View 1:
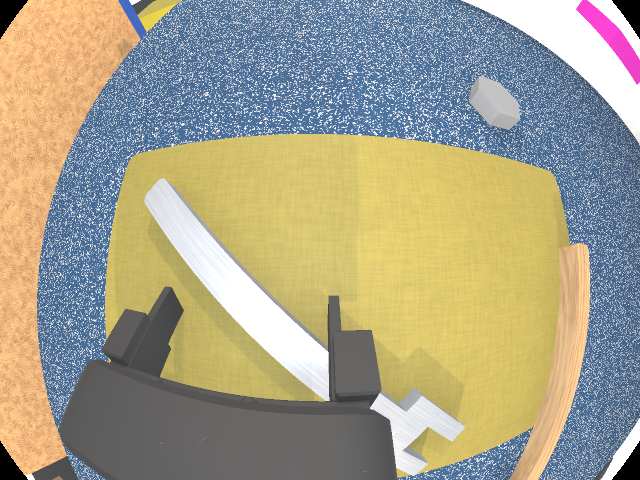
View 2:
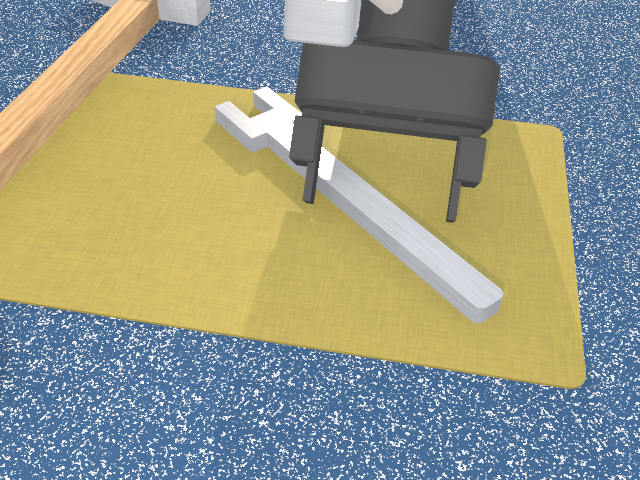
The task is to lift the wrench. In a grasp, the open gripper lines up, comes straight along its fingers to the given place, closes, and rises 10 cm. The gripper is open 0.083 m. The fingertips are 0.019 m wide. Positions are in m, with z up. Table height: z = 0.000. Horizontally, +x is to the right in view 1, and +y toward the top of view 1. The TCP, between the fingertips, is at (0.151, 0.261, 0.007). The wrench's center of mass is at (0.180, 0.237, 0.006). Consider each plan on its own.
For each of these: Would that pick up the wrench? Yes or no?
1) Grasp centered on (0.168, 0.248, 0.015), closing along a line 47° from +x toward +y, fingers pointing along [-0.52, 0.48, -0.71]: Yes
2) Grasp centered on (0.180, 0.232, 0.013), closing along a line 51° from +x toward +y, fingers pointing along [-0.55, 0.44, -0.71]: Yes
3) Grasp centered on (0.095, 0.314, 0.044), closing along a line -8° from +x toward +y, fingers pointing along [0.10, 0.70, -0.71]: No
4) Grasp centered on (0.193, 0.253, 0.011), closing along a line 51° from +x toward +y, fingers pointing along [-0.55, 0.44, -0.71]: Yes
